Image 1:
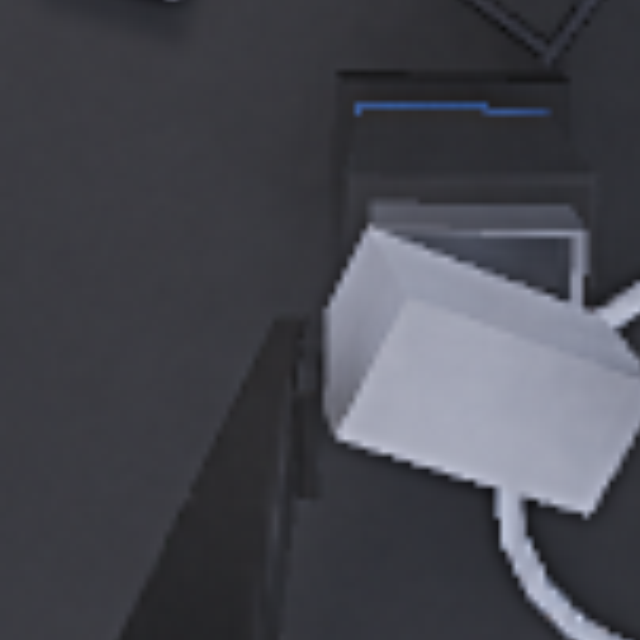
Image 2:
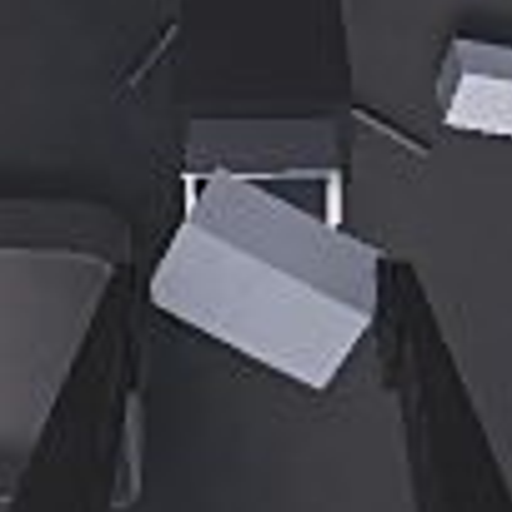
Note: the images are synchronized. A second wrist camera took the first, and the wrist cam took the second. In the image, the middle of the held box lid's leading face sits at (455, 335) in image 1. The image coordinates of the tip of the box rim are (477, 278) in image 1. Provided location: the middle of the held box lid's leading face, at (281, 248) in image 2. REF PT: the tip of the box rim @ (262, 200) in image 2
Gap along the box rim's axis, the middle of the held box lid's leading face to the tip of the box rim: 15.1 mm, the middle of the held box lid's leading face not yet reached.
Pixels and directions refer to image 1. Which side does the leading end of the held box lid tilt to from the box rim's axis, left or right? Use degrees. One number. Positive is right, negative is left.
-13

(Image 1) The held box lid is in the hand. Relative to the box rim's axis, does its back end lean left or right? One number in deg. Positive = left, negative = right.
-13

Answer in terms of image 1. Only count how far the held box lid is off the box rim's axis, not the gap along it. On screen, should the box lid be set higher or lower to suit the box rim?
higher

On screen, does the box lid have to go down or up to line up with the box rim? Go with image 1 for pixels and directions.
Up

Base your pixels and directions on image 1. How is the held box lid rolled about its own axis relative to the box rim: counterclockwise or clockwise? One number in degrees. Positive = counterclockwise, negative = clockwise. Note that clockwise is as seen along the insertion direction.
-25

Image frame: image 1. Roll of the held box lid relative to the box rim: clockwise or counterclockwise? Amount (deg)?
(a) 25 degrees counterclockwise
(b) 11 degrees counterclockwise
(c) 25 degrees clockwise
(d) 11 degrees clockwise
c

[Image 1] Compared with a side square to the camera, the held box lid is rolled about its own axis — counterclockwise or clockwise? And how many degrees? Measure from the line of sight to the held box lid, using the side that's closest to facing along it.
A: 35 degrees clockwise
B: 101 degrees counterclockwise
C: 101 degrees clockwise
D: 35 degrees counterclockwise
D

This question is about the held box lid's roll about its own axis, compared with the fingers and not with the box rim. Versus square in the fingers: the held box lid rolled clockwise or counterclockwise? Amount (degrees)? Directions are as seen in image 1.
Clockwise, 26 degrees

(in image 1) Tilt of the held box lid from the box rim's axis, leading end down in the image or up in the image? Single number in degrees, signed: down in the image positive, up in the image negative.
-10

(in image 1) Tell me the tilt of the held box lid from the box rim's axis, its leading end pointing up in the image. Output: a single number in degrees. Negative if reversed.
+10

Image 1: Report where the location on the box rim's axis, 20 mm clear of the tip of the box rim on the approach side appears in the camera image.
(487, 325)

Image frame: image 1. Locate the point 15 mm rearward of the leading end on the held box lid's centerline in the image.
(496, 401)

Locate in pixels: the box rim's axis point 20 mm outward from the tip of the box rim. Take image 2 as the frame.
(262, 281)

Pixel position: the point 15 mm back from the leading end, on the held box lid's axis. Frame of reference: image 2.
(258, 299)

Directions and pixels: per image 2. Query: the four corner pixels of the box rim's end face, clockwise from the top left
(184, 172), (339, 172), (337, 226), (187, 226)

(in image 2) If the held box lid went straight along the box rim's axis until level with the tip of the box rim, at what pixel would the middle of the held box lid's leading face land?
(280, 188)

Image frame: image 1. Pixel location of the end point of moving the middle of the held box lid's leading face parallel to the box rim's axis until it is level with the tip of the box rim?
(450, 299)

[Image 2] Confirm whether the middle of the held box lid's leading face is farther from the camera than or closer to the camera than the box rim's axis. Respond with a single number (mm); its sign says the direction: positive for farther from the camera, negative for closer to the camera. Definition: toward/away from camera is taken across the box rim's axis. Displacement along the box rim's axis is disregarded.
-2.5

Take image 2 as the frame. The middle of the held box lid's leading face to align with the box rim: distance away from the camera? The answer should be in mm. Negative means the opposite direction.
+2.5
